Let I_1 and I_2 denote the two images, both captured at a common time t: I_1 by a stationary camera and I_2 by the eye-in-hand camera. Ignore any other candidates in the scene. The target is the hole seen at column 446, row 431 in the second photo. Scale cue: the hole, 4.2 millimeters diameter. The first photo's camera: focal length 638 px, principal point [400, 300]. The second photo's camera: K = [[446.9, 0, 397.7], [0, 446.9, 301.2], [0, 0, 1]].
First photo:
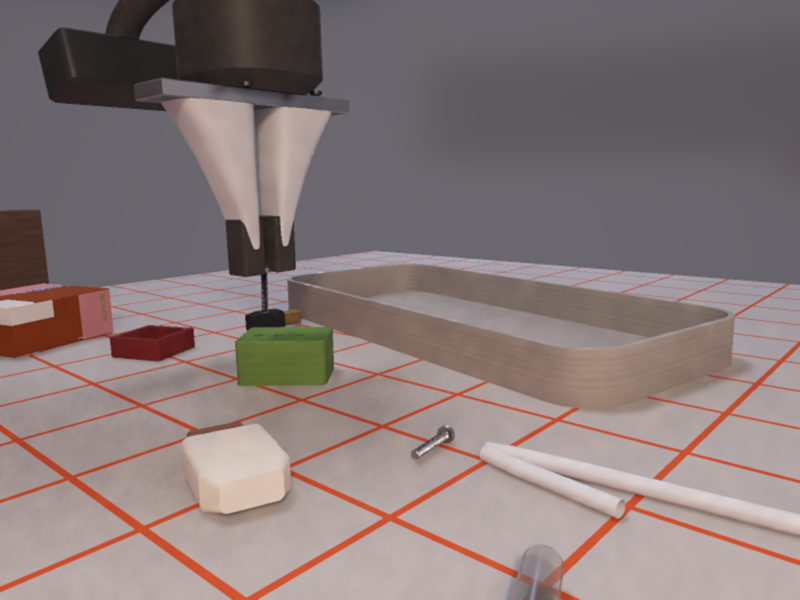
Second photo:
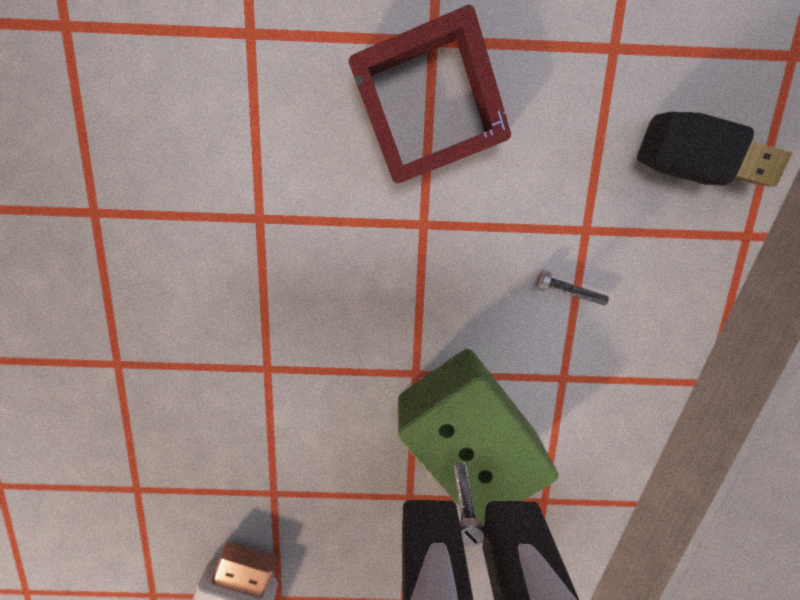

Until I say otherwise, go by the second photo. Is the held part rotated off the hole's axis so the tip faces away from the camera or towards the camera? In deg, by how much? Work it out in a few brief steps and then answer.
Tip at [459, 466]
10 mm back along its center line: [464, 498]
If it were straight, that would be at [466, 495]
The difference has a component of 2.7 px away from the camera
At about 3.87 px/mm, that's 2.7 / 3.87 = 0.7 mm
Its back end leans asin(0.7 / 10) = 4° that way, so its tip points towards the camera
Answer: Towards, 4°
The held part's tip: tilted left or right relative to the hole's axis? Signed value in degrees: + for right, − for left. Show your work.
Tip at [459, 466]
10 mm back along its center line: [464, 498]
If it were straight, that would be at [466, 495]
The difference has a component of 1.7 px left
At about 4.65 px/mm, that's 1.7 / 4.65 = 0.4 mm
Its back end leans asin(0.4 / 10) = 2° that way, so its tip points right
Answer: 2
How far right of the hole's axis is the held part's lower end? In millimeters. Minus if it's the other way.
1.5
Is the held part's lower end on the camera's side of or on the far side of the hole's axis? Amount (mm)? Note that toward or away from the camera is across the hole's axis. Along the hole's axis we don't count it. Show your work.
The second photo: tip at [459, 466], hole at [446, 431]
The first photo: tip at [265, 312], hole at [258, 335]
Let g be the gap along the axis, d the offset away from the second photo's camera, and s the offset to the right in the second photo
s ≈ 1.5 mm
In the second photo it looks 8.3 mm out along the axis: 0.55 g + 0.84 d - 0.01 s = 8.3
In the first photo it looks 9.8 mm out along the axis: 0.97 g - 0.15 d + 0.17 s = 9.8
Solving: g = 10.3 mm, d = 3.1 mm
Answer: Far side, 3.1 mm
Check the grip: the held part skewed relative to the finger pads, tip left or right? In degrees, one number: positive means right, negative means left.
1
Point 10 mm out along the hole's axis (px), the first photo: [256, 312]
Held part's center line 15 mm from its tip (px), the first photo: [264, 277]
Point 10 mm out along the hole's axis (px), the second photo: [451, 454]
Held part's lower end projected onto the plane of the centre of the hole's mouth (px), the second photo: [454, 441]
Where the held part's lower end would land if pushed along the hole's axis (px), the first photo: [266, 335]
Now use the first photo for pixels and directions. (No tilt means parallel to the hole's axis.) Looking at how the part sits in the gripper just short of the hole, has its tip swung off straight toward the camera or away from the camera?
Its tip has swung 4° away from the camera.
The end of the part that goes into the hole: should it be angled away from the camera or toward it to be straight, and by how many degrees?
Toward the camera, 4°
